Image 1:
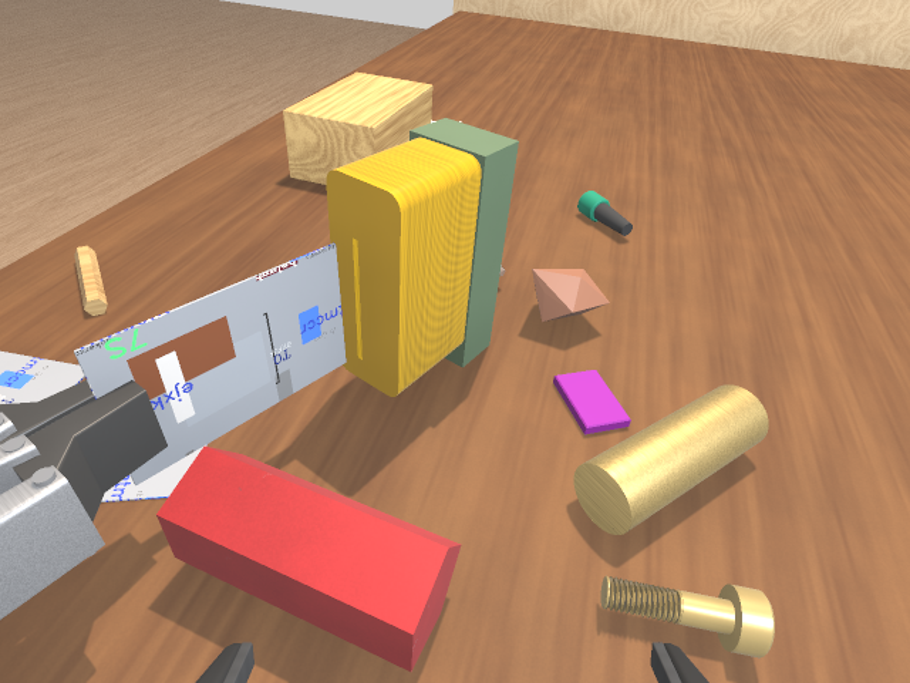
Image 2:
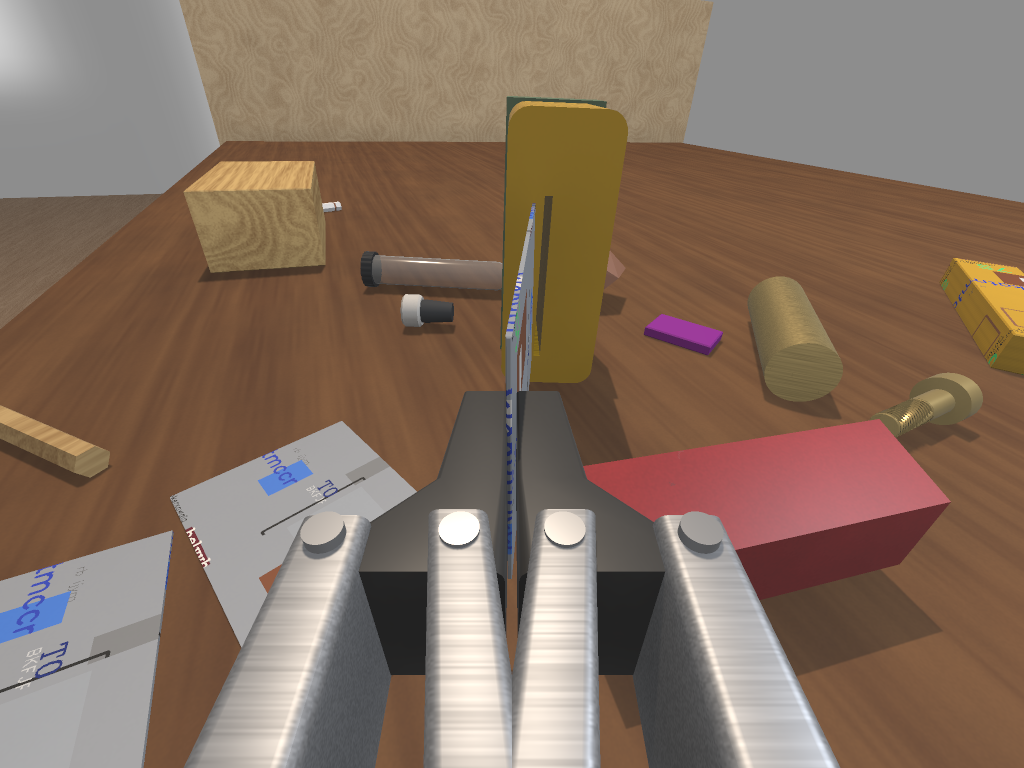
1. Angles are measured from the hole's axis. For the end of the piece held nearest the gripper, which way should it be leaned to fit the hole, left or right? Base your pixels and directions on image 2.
right
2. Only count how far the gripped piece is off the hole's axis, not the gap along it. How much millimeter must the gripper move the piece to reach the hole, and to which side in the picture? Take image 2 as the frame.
3.7 mm to the right
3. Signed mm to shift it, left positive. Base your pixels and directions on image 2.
-3.7 mm
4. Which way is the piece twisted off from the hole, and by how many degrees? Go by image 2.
Counterclockwise, 2°
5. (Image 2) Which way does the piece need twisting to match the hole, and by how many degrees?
Clockwise, 2°
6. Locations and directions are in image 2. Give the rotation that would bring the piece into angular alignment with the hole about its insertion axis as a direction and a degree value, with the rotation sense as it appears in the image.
clockwise 2 deg
